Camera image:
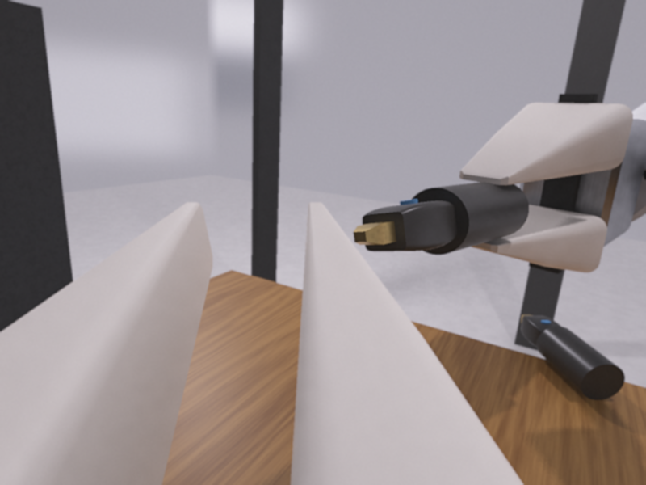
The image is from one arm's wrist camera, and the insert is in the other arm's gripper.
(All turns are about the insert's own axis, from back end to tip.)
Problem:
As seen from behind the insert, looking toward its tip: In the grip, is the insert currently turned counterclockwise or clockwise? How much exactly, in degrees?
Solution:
15.6 deg clockwise
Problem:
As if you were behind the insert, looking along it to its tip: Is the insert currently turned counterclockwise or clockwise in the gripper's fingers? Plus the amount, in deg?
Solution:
15.6 deg clockwise
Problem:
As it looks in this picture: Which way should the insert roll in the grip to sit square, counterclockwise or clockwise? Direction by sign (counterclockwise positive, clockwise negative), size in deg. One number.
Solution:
-15.6
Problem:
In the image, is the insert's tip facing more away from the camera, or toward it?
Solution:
toward
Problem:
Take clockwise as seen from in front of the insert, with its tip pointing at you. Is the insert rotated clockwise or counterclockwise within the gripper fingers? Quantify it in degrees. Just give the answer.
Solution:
15.6 deg counterclockwise
